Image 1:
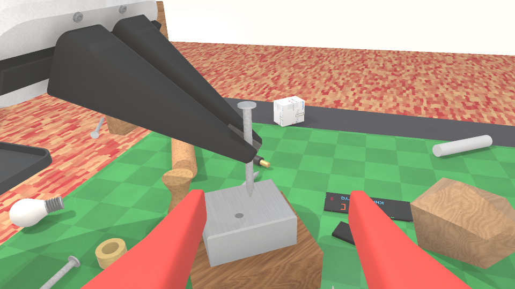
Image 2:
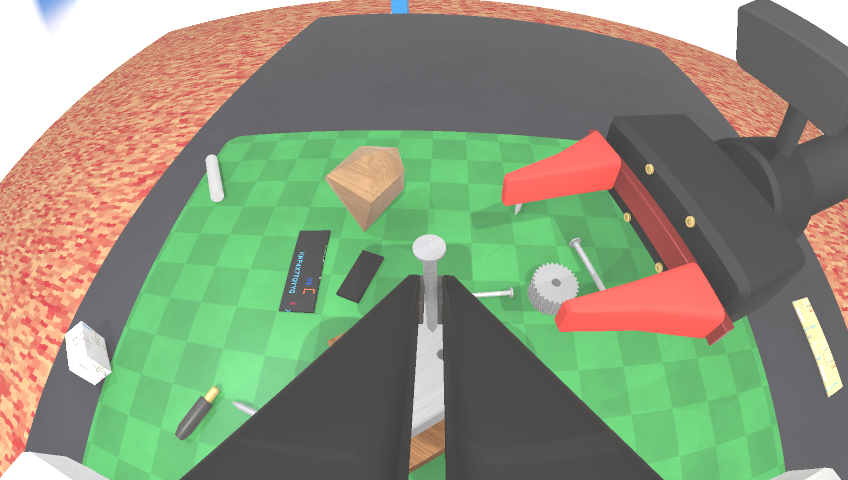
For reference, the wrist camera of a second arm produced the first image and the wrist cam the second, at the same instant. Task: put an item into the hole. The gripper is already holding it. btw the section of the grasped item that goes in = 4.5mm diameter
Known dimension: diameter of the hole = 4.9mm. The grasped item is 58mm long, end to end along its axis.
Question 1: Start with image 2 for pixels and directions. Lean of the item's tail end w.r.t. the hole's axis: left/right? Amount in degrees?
Left, 2 degrees
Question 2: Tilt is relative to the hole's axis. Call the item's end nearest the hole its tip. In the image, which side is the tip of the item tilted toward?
Right
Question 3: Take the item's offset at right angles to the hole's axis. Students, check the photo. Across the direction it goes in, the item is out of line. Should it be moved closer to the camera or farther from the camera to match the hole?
Closer
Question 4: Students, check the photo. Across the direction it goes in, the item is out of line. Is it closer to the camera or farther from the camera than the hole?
Farther
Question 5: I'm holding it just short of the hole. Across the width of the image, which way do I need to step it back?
To the right.
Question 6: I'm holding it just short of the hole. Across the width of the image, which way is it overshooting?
To the left.
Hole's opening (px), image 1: (239, 215)
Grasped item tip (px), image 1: (250, 197)
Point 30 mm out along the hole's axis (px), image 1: (236, 172)
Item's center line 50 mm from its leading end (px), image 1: (247, 118)
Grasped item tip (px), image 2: (432, 331)
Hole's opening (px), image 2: (442, 353)
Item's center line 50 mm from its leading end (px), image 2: (429, 263)
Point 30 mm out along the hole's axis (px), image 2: (445, 324)
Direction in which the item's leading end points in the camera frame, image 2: [0.04, 0.64, 0.77]
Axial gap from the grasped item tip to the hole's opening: 10.3 mm
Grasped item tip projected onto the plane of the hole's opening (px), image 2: (432, 341)
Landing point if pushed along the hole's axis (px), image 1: (251, 211)
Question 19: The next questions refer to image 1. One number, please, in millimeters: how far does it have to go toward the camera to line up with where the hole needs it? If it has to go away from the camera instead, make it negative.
+2.4 mm
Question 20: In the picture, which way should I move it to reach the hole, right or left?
left
